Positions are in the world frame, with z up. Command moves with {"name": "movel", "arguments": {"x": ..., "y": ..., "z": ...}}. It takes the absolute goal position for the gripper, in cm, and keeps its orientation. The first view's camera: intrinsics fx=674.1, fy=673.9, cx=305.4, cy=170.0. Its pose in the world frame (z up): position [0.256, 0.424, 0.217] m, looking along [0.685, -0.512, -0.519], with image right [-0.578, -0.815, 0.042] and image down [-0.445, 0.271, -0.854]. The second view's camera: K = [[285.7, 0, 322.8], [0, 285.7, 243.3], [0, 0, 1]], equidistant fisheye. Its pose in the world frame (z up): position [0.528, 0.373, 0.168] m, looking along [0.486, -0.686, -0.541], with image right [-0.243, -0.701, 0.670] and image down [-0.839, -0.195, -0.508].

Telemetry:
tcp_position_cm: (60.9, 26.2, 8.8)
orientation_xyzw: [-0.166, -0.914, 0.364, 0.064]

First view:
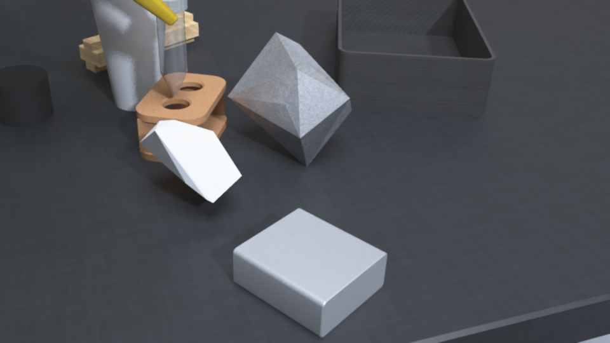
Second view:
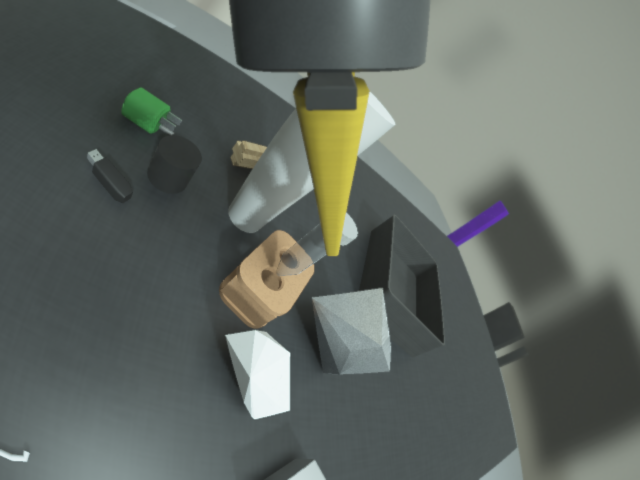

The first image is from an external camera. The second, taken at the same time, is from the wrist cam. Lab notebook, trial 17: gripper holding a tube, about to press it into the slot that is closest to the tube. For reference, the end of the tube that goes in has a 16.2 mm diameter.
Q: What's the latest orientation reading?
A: [-0.166, -0.914, 0.364, 0.064]
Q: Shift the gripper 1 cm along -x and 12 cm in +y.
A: {"name": "movel", "arguments": {"x": 59.9, "y": 38.2, "z": 8.8}}
